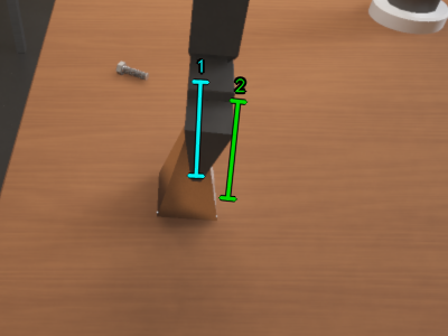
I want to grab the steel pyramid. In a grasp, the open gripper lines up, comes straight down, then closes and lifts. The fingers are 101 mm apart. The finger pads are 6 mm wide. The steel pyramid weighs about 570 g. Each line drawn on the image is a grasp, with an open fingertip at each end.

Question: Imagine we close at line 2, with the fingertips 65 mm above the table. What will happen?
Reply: The fingers miss it, and close on air.
